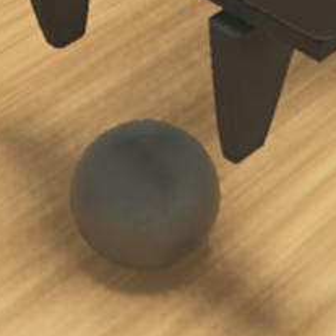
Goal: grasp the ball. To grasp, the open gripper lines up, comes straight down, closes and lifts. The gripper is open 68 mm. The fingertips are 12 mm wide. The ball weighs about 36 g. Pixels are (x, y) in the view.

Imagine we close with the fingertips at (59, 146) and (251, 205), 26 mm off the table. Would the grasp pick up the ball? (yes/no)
yes
